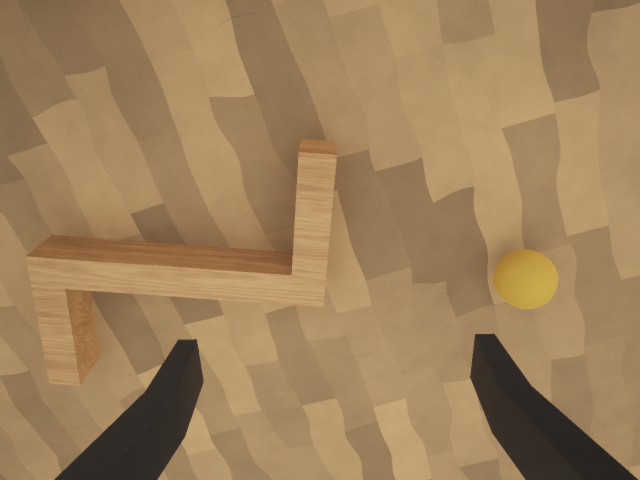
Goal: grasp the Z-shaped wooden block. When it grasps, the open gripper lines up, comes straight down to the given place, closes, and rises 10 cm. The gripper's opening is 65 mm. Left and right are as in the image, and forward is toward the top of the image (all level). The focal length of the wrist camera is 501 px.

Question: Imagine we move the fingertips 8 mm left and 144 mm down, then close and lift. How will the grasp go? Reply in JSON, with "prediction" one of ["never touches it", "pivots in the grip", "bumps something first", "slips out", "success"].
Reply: {"prediction": "success"}
